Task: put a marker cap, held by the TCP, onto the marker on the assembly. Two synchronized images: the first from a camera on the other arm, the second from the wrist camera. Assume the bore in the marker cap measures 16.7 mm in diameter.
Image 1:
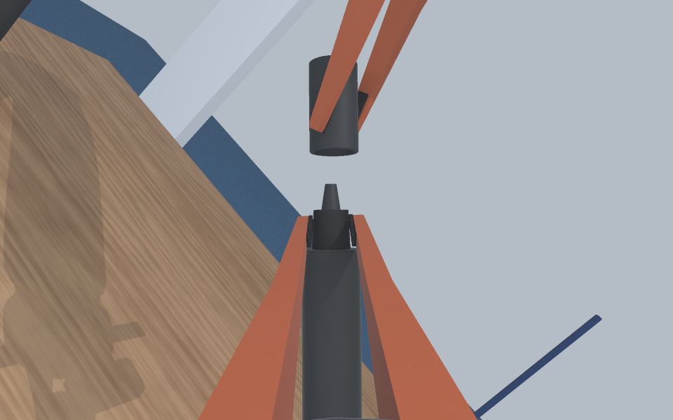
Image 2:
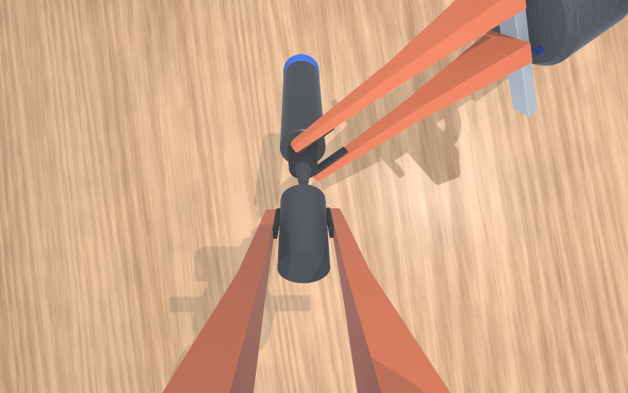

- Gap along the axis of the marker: 12.4 mm
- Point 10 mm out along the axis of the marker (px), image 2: (303, 198)
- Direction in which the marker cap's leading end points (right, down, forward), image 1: [0.01, 1.00, -0.04]
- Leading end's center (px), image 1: (334, 152)
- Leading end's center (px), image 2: (303, 200)
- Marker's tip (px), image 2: (303, 183)
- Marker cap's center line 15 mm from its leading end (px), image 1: (333, 114)
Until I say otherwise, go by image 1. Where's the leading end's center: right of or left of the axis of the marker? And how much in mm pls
Right, 1.4 mm
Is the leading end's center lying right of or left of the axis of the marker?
Right
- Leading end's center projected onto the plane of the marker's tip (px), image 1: (334, 184)
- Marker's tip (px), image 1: (330, 184)
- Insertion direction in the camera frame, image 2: [-0.03, -0.69, 0.72]
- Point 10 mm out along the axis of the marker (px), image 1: (330, 158)
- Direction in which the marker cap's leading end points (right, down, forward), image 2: [-0.03, -0.70, 0.71]
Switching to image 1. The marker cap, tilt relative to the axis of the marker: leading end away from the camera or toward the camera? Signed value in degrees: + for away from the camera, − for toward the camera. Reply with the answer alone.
0
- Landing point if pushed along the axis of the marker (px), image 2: (302, 180)
